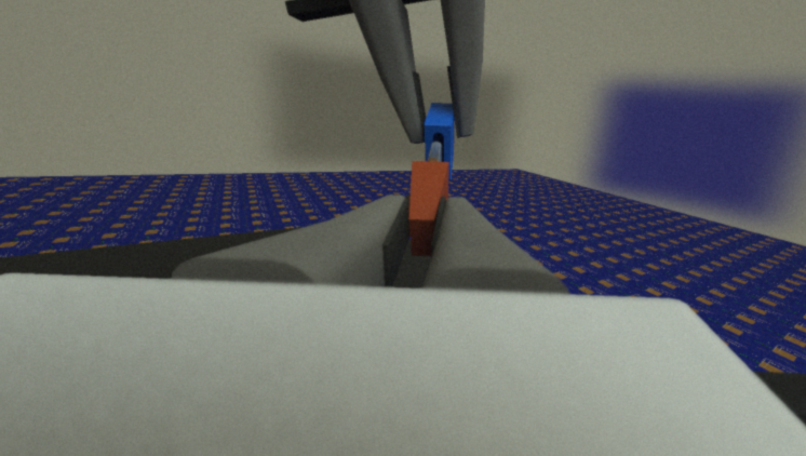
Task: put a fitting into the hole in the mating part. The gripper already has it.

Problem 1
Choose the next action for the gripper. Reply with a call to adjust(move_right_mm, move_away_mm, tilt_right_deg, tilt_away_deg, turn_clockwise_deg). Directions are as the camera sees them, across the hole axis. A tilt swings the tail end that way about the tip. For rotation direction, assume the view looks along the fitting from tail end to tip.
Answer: adjust(0.0, 0.2, 0, 0, 0)
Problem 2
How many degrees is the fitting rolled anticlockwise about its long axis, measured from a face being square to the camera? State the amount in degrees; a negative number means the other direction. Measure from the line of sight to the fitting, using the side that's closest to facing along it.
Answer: +10
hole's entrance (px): x=438, y=153
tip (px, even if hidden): x=436, y=161
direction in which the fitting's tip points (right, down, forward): [0.03, -0.53, 0.84]
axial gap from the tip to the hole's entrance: 9.0 mm
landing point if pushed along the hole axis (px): x=438, y=153
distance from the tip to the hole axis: 0.2 mm
